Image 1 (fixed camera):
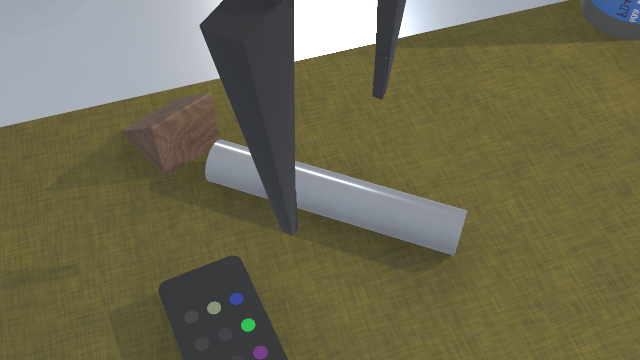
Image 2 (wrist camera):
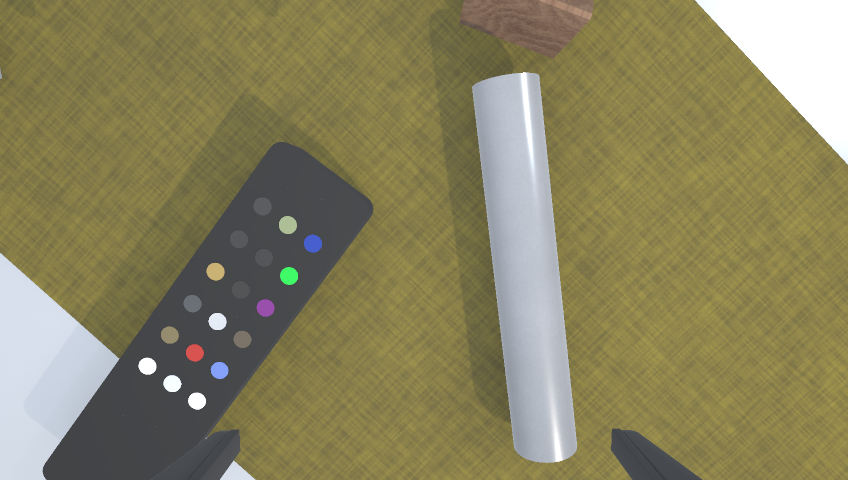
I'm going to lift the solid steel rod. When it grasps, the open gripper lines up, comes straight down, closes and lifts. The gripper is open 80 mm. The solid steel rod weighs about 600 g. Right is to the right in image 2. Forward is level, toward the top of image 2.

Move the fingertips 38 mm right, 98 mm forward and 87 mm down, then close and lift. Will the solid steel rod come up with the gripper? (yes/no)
no
